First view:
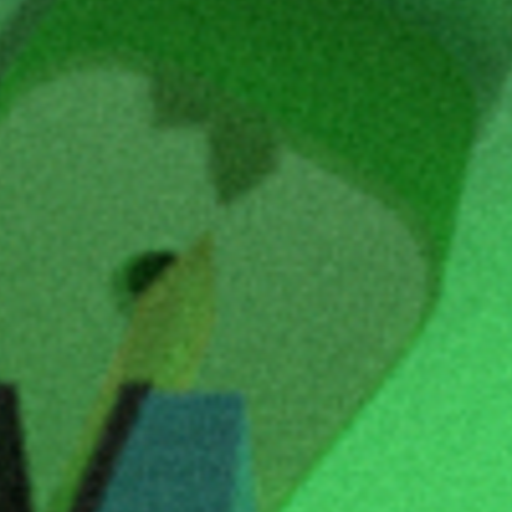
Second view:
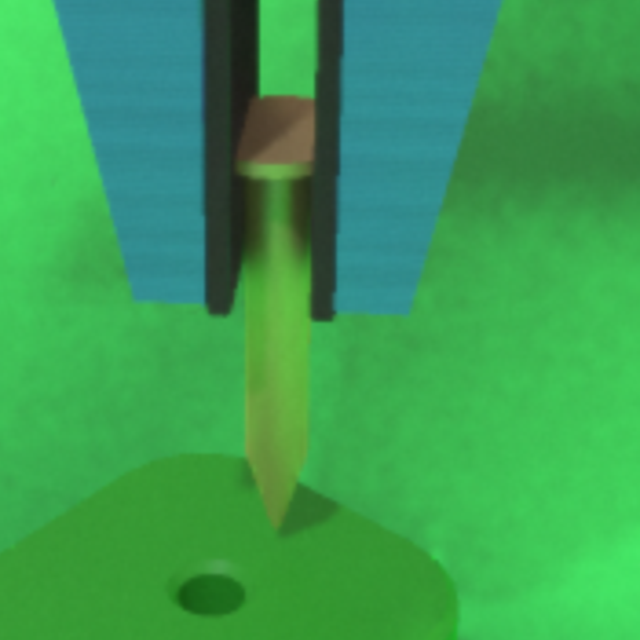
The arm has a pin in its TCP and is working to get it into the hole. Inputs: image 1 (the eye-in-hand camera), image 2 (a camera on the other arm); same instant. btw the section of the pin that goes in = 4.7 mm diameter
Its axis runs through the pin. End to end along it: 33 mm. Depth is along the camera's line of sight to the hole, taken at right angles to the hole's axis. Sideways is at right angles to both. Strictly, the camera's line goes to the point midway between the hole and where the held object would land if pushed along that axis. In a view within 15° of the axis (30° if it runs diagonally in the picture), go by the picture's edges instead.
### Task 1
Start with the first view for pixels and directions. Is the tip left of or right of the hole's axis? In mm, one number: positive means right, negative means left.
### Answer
+1.6

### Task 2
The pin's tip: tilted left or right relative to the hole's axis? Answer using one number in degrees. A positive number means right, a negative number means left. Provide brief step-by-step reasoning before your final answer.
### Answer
Tip at [210, 233]
10 mm back along its center line: [161, 349]
If it were straight, that would be at [163, 352]
The difference has a component of 3.0 px left
At about 16.88 px/mm, that's 3.0 / 16.88 = 0.2 mm
Its rear end leans asin(0.2 / 10) = 1° that way, so its tip points right
So: +1

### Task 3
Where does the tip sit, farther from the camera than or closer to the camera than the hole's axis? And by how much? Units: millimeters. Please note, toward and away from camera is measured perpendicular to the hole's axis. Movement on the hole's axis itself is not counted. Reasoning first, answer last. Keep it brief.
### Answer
The first view: tip at [210, 233], hole at [160, 291]
The second view: tip at [276, 525], hole at [211, 587]
Let g be the gap along the axis, d the offset away from the first view's camera, and s the offset to the right in the first view
s ≈ 1.6 mm
In the first view it looks -4.0 mm out along the axis: 0.7 g + 0.72 d - 0.01 s = -4.0
In the second view it looks 4.7 mm out along the axis: 0.77 g - 0.55 d - 0.33 s = 4.7
Solving: g = 1.7 mm, d = -7.2 mm
So: Closer, 7.2 mm
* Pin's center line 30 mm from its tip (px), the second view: [277, 172]
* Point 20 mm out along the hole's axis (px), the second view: [208, 366]
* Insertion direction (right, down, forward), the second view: [0.04, 0.76, 0.64]
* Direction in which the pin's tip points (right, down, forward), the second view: [0.05, 0.78, 0.62]
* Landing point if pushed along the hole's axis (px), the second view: [276, 542]
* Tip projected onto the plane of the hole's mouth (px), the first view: [218, 215]
